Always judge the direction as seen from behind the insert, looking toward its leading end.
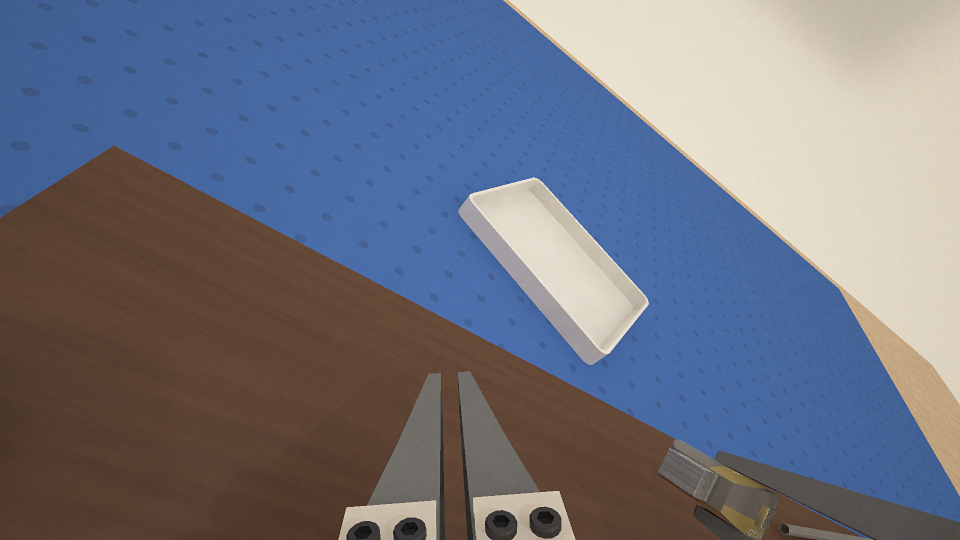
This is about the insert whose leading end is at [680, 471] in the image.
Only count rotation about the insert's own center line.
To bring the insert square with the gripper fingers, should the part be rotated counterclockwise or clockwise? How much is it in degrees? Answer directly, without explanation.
clockwise, 4°
